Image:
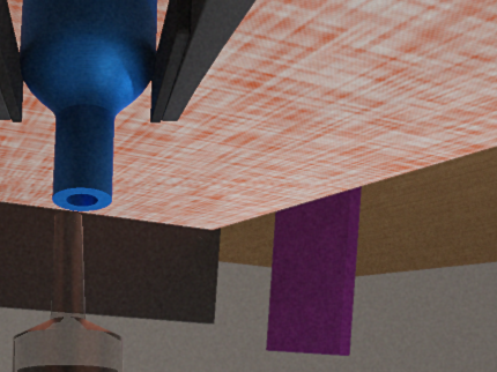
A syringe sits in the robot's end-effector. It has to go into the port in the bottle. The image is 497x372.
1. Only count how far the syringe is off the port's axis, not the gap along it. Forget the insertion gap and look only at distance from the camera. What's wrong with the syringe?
Too close to the camera.
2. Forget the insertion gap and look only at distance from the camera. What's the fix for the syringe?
Move it away from the camera.
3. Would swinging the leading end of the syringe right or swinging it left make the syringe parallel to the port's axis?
Right
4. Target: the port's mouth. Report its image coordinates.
(82, 200)
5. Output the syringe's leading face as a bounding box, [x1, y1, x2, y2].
[54, 211, 81, 222]
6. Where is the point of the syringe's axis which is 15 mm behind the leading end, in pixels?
(67, 308)
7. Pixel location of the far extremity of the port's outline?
(81, 206)
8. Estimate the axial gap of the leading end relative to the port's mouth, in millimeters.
14 mm
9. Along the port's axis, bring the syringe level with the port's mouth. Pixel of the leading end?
(71, 136)
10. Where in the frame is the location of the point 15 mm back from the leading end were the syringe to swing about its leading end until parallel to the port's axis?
(64, 309)
